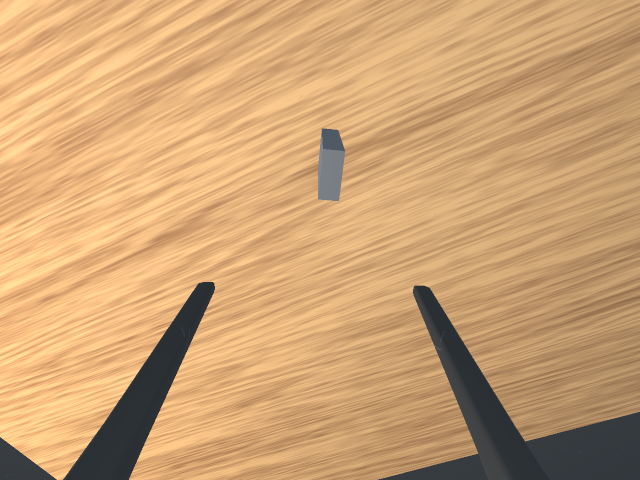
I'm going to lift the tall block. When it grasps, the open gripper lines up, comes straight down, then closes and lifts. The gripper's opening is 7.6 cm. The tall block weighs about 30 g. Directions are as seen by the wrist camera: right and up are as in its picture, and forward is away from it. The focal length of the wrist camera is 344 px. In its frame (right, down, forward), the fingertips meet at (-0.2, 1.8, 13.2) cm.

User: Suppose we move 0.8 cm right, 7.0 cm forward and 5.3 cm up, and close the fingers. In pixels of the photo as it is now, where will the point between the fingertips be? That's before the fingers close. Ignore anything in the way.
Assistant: (330, 181)

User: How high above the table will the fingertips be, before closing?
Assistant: 8.9 cm

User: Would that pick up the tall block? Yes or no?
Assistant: No

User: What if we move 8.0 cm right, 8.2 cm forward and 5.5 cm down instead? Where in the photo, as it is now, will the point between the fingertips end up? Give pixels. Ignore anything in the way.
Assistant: (445, 358)

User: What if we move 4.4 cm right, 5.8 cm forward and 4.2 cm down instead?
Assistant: (395, 349)

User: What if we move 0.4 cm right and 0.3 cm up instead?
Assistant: (324, 279)

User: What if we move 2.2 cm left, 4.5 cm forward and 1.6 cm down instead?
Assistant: (272, 307)

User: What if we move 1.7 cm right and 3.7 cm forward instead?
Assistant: (349, 277)

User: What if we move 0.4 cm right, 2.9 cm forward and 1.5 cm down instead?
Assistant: (323, 311)

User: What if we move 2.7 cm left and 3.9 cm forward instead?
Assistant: (260, 276)

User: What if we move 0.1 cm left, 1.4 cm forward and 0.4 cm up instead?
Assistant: (312, 274)
